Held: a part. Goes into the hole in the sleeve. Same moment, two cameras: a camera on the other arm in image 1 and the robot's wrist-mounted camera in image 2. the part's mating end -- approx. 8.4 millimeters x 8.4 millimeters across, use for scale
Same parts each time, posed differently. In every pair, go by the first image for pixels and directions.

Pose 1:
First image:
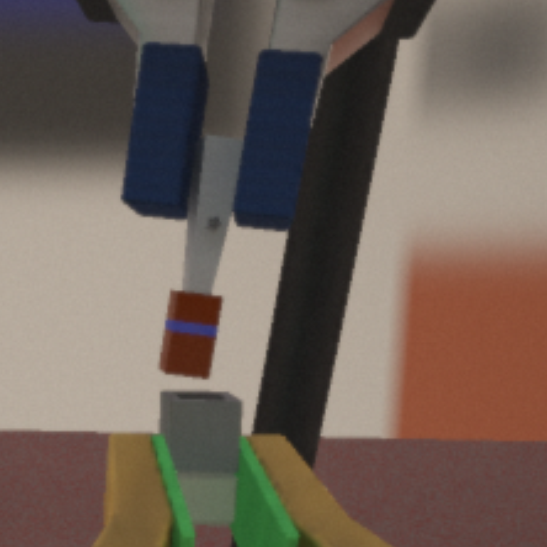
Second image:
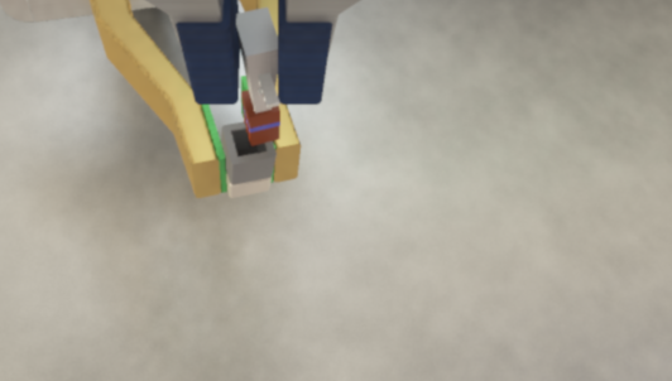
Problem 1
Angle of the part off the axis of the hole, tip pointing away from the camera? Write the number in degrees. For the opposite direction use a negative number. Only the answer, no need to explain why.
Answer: -1

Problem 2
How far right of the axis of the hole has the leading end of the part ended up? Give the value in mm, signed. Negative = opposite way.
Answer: -3.5

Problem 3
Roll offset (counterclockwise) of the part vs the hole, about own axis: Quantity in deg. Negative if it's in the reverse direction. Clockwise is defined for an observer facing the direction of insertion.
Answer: 0
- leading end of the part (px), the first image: (183, 374)

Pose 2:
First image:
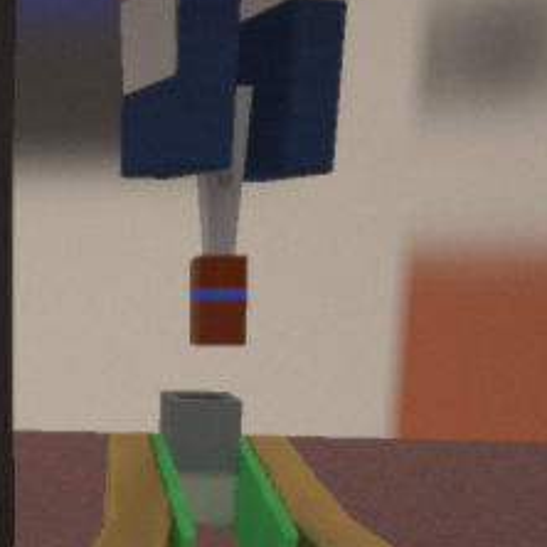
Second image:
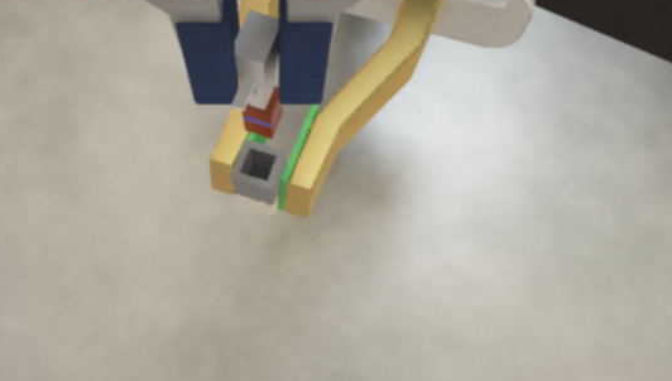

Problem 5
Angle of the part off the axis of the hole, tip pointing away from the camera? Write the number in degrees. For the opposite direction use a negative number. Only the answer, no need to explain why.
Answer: -2

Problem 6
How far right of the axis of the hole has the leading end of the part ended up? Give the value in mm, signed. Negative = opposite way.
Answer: 2.5

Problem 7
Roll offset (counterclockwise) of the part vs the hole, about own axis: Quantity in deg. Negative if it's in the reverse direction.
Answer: -1
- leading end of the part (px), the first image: (217, 345)
